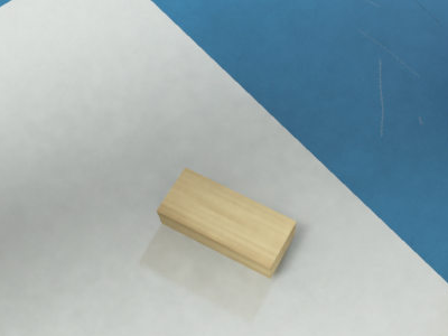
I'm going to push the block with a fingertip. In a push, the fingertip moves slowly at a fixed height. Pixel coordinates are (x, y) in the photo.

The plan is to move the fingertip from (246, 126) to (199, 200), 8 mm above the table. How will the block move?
It slides, and turns counterclockwise by about 25° (seen from above).
